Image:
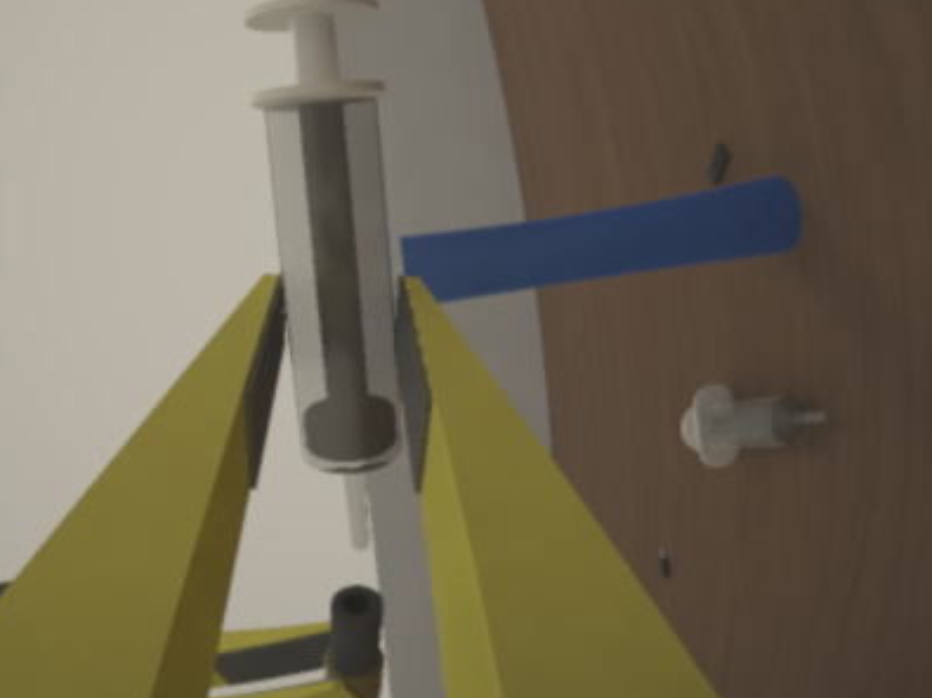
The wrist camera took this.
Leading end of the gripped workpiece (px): [360, 545]
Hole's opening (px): [357, 603]
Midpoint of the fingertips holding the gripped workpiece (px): [340, 311]
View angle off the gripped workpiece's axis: 52°
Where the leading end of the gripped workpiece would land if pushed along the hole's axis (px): [358, 590]
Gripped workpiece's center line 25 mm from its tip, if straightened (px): [364, 452]
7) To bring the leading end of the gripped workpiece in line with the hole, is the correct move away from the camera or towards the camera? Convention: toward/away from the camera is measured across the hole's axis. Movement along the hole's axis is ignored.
Towards
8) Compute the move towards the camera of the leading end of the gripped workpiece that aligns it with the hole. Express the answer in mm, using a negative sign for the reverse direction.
4
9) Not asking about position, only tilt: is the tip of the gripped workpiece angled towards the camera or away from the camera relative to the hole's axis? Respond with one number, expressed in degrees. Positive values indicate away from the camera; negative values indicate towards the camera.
-7
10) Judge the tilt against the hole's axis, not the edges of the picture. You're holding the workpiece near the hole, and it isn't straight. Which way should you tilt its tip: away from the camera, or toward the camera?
away
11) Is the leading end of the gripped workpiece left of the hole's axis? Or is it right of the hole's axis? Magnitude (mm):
0 mm
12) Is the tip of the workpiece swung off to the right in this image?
Yes.
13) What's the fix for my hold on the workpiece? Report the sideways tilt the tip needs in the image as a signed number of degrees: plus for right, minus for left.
-6°
